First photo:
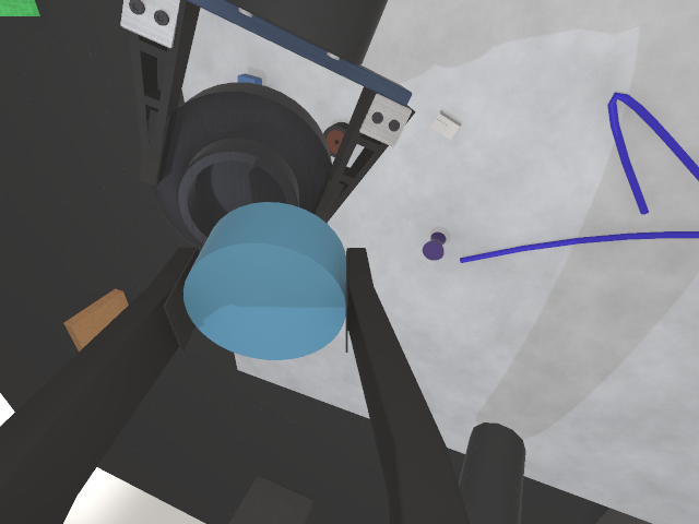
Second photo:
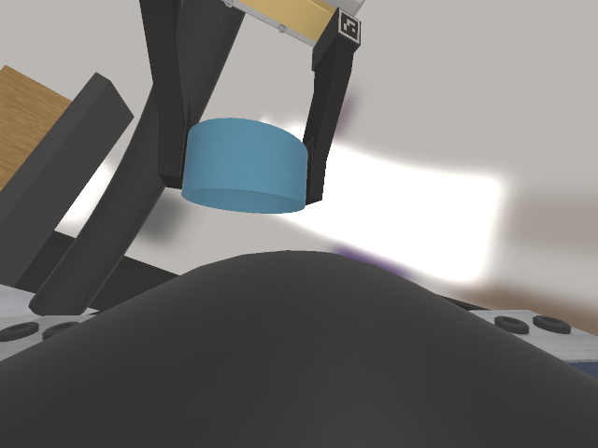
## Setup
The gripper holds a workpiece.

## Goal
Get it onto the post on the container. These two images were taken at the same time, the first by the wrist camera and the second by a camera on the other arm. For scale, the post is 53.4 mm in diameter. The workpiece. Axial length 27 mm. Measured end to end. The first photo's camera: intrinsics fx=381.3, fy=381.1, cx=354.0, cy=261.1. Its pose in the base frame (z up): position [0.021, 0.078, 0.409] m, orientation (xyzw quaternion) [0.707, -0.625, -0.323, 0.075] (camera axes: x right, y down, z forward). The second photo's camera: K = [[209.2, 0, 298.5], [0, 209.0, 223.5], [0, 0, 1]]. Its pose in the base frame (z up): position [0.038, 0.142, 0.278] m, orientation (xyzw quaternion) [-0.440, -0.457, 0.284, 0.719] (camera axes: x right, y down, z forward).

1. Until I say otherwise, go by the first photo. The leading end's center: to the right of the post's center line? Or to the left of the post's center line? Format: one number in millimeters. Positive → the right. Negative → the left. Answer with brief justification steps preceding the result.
Leading end at (277, 263), post at (238, 208)
Gap along the axis ≈ 25.8 mm
Pushed straight on, it lands at (281, 233)
Its miss has a component of 46.9 px to the right
Scale that way ≈ 2.24 px/mm
Offset = 46.9 / 2.24 = 20.9 mm
Answer: 20.9

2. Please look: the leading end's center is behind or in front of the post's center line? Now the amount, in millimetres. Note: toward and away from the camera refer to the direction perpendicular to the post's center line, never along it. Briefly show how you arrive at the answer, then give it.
The first photo: leading end at (277, 263), post at (238, 208)
The second photo: leading end at (247, 204), post at (291, 257)
Let g be the gap along the axis, d the offset away from the first photo's camera, and s the offset to the right in the first photo
s ≈ 21.0 mm
In the first photo it looks 16.3 mm out along the axis: 0.46 g + 0.88 d - 0.11 s = 16.3
In the second photo it looks 26.4 mm out along the axis: 0.99 g + 0.15 d - 0.01 s = 26.4
Solving: g = 25.7 mm, d = 7.7 mm
Answer: Behind, 7.7 mm

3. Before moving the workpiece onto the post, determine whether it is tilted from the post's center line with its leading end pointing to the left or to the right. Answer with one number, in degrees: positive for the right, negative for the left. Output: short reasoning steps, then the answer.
Leading end at (277, 263)
20 mm back along its center line: (269, 295)
If it were straight, that would be at (274, 292)
The difference has a component of 4.0 px to the left
At about 2.71 px/mm, that's 4.0 / 2.71 = 1.5 mm
Its tail end leans asin(1.5 / 20) = 4° that way, so its leading end points to the right
Answer: 4

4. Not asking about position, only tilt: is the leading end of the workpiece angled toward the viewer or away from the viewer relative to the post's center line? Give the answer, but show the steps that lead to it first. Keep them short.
If it were straight, the workpiece would be seen about 34° from end-on
It's seen about 39° from end-on
Its tail end leans 39 - 34 = 5° away from the viewer, so its leading end points toward the viewer
Answer: Toward
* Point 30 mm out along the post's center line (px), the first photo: (227, 241)
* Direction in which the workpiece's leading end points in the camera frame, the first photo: [-0.01, -0.60, 0.80]
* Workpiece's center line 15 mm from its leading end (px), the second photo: (249, 175)
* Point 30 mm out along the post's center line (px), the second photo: (290, 194)
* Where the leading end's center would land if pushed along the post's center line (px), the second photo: (247, 256)

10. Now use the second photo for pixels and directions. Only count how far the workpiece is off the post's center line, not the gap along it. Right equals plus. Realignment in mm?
20.9 mm

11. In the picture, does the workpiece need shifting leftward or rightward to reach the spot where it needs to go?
It needs shifting rightward.
